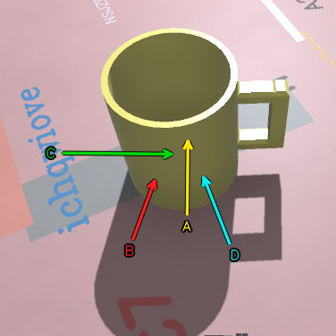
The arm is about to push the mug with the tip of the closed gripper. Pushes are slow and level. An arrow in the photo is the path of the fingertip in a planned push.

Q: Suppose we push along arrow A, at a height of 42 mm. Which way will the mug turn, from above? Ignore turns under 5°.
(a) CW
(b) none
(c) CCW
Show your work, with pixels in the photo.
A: The push goes from (187, 214) to (187, 141).
In the photo, it goes mostly up.
The center of mass is at (189, 128). Projected to the push's height, it's at (188, 121).
The push's line passes through the center of mass.
Pushing up, through the center of mass, slides it with almost no turn.
Answer: b
